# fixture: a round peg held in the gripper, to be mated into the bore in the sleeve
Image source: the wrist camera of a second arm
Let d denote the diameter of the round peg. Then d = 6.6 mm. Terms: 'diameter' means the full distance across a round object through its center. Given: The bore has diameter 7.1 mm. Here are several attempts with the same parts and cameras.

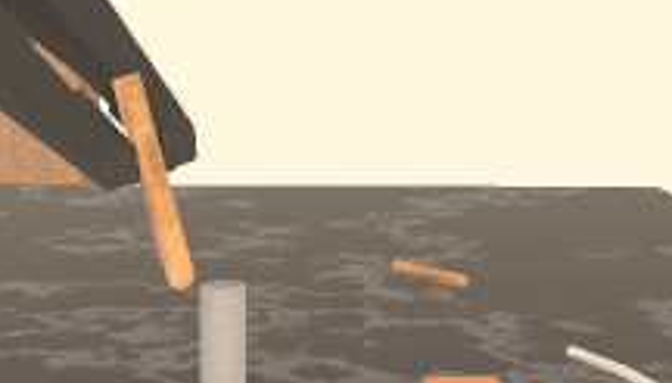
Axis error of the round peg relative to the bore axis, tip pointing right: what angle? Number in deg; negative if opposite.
14
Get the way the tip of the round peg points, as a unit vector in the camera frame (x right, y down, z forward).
[0.27, 0.93, 0.25]

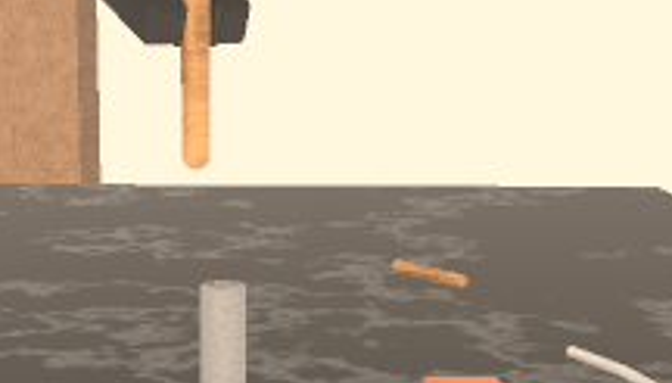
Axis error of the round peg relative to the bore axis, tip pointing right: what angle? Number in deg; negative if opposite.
0
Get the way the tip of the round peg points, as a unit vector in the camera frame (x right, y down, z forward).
[0.02, 0.98, 0.18]

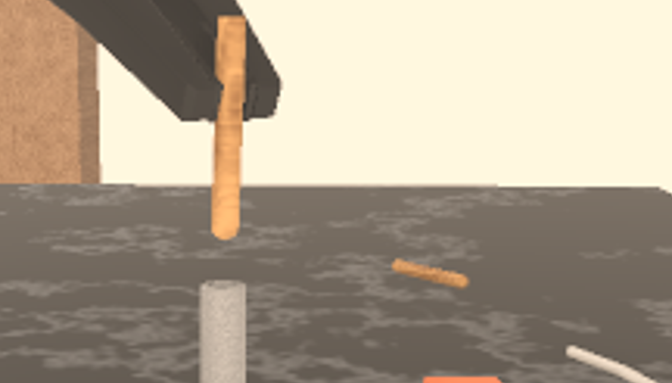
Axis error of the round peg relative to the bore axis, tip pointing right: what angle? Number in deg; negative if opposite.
-2
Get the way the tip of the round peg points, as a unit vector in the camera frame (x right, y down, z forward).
[-0.02, 0.98, 0.18]
